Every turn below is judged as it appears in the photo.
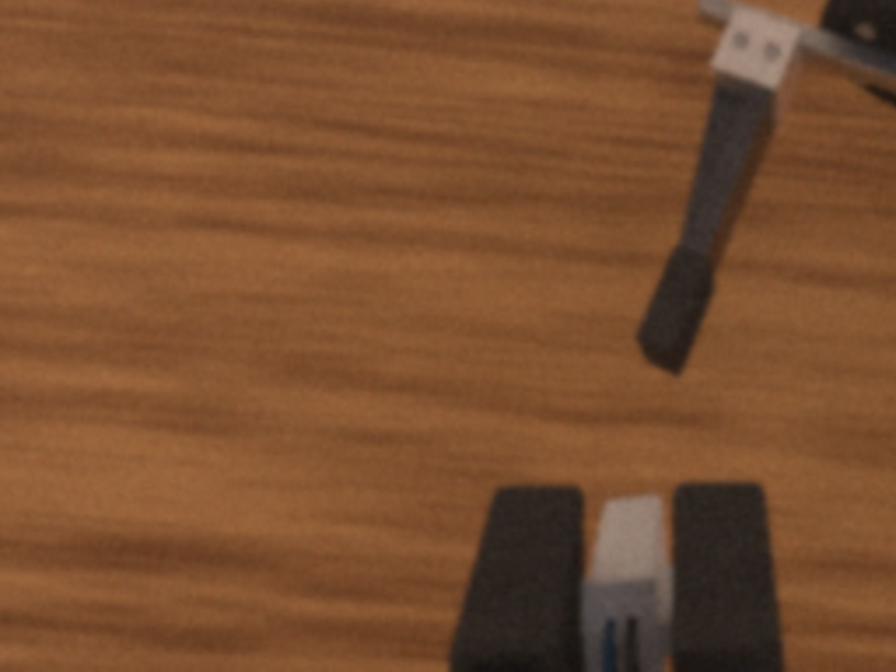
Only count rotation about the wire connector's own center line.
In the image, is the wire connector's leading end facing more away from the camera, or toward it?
away
